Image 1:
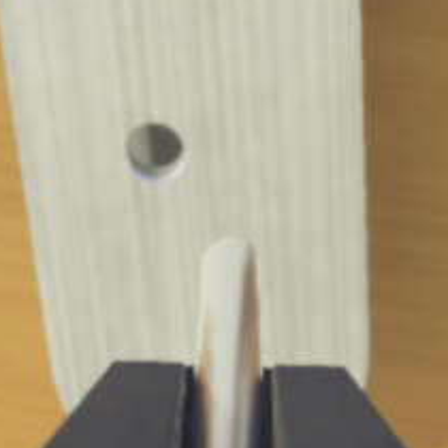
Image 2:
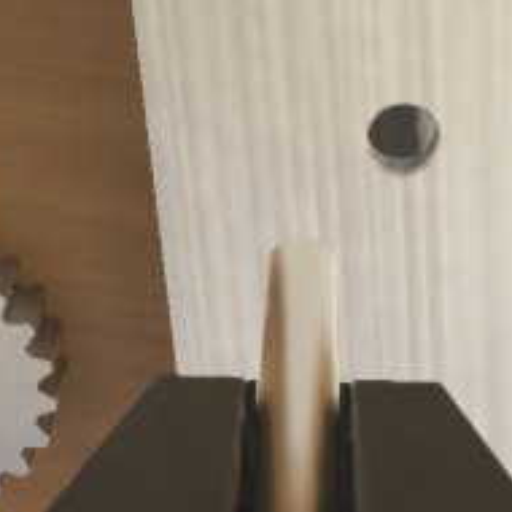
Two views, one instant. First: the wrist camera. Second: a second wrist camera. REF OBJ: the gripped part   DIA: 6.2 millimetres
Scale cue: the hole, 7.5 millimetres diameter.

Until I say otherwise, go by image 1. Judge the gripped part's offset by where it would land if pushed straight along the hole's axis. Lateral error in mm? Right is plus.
10.4 mm
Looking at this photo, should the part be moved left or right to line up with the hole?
It should be moved left.
